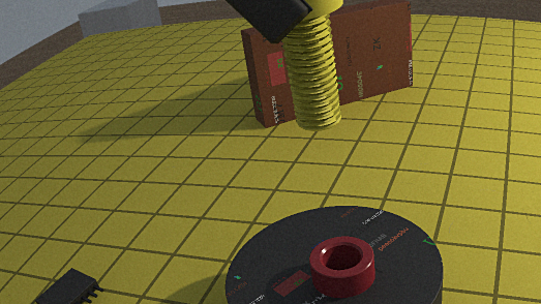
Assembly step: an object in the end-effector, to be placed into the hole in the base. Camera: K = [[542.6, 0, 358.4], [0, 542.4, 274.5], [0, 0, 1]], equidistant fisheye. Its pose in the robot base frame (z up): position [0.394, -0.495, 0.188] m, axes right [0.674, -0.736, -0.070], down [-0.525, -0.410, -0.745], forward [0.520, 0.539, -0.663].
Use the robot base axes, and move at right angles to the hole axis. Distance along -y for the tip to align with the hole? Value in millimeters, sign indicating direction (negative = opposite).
-2.7
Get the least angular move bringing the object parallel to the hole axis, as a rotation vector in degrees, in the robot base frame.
[-4, 6, 0]
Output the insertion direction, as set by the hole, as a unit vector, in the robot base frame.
[0.00, 0.00, -1.00]
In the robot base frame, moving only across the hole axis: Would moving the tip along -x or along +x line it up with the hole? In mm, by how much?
5.4 mm +x
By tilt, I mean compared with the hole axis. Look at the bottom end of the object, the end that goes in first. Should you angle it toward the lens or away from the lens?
toward
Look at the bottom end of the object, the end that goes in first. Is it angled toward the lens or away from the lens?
away
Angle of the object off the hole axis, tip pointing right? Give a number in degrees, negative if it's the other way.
1
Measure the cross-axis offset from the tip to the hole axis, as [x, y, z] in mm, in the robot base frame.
[5.4, 2.7, 0.0]
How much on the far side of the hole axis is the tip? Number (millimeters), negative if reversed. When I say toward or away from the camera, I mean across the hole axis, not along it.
-5.6
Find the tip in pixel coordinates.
(319, 119)
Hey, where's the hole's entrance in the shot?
(341, 255)
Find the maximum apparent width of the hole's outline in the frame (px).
39
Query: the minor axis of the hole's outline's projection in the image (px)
25
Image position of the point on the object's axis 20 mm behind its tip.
(311, 68)
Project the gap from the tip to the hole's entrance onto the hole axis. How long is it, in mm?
65.7 mm
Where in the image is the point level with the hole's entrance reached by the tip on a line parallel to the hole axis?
(337, 264)
